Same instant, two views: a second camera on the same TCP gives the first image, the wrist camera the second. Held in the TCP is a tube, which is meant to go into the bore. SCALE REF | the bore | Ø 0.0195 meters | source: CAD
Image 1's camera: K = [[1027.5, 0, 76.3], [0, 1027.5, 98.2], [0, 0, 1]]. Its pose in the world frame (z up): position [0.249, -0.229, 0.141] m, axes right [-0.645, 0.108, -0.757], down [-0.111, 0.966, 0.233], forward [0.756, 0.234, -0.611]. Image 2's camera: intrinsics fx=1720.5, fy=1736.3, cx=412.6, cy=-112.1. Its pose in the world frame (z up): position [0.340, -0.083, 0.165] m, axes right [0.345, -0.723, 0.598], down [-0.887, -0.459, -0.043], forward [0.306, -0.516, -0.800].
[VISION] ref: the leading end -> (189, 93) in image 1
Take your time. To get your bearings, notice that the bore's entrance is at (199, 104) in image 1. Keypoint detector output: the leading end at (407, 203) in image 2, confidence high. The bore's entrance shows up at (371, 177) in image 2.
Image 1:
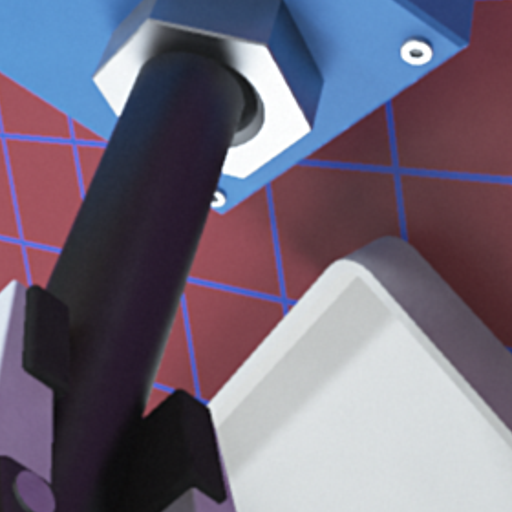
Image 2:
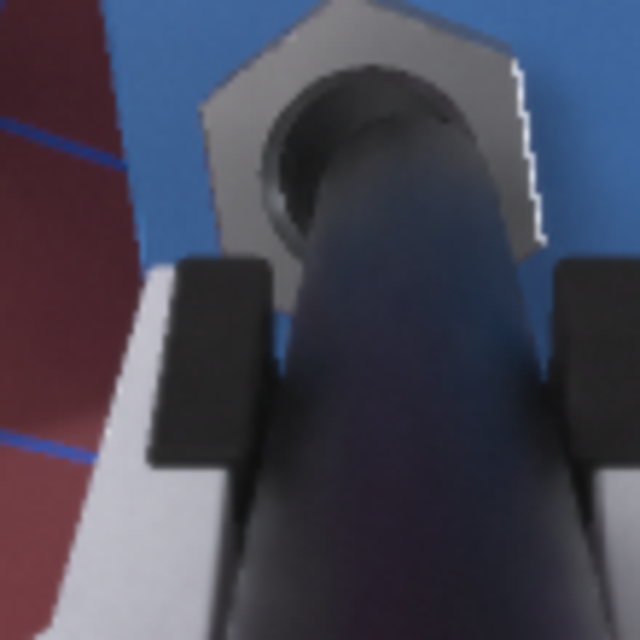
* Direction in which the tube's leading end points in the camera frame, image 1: [0.33, -0.69, 0.64]
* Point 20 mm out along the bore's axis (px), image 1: (167, 193)
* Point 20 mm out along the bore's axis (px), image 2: (366, 225)
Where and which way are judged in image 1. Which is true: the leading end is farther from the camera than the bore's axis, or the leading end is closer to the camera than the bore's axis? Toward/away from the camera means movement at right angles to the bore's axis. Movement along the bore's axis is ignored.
Closer
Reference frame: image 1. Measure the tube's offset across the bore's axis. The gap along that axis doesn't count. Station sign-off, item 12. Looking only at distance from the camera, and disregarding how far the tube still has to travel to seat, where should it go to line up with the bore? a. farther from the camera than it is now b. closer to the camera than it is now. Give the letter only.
a
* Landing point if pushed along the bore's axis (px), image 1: (192, 85)
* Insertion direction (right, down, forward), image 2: [0.00, -0.05, 1.00]
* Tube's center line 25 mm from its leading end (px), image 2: (409, 270)
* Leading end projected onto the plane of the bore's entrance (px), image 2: (407, 199)
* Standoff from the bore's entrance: 1.9 mm
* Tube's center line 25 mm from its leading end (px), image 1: (145, 208)
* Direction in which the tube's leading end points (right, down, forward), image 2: [-0.01, -0.05, 1.00]
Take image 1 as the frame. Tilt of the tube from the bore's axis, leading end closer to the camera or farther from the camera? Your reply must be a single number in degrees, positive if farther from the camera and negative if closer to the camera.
0
